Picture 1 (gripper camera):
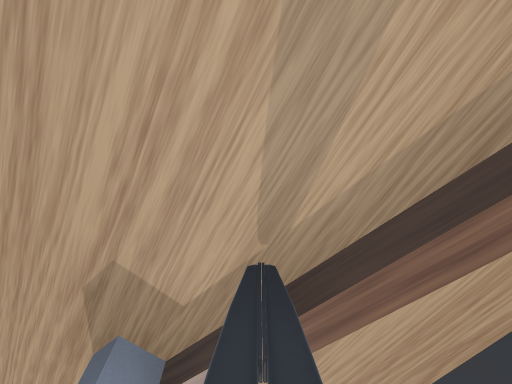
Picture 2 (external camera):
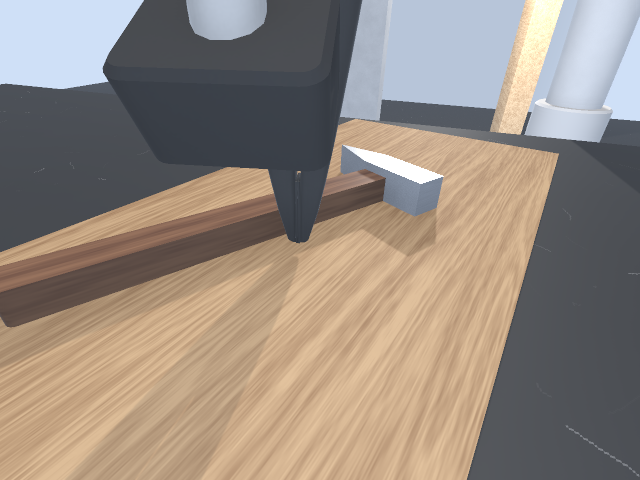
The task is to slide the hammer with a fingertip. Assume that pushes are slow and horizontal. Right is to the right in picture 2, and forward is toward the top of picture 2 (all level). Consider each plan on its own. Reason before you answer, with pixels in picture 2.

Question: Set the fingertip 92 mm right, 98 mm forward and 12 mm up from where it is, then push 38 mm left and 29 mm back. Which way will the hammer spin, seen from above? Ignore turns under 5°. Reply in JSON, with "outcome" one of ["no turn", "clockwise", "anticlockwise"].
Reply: Center of mass: (372, 184)
Path: (426, 160) to (381, 172)
Looking along the push, its line passes 1 mm left of the center of mass.
That leaves almost no lever to turn it.
Answer: {"outcome": "no turn"}

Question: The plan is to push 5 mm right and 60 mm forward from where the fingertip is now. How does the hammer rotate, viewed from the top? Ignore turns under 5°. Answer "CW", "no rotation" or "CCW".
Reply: Center of mass: (372, 184)
Path: (299, 237) to (311, 191)
Looking along the push, its line passes 42 mm left of the center of mass.
Pushing on the left turns it clockwise.
Answer: CW

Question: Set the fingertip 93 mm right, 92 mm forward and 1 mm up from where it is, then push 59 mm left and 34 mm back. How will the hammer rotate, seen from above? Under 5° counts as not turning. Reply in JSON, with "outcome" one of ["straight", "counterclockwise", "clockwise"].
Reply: Center of mass: (372, 184)
Path: (427, 176) to (353, 193)
Looking along the push, its line passes 1 mm left of the center of mass.
That leaves almost no lever to turn it.
Answer: {"outcome": "straight"}

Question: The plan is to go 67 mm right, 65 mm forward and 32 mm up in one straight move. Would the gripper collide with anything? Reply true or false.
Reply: Path of the gripper's tip: (299, 237) to (407, 145)
Height above the table: 7 mm to 38 mm
Nothing is in the way.
Answer: false

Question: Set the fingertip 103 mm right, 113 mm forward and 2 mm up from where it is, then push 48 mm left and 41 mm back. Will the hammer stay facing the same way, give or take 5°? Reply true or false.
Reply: Center of mass: (372, 184)
Path: (433, 165) to (381, 184)
The line of the push goes through the center of mass.
That leaves almost no lever to turn it.
Answer: true

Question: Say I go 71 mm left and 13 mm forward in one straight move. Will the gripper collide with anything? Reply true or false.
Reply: Path of the gripper's tip: (299, 237) to (175, 222)
Height above the table: 7 mm to 7 mm
After 10 mm, a finger hits the hammer at (269, 212).
Answer: true
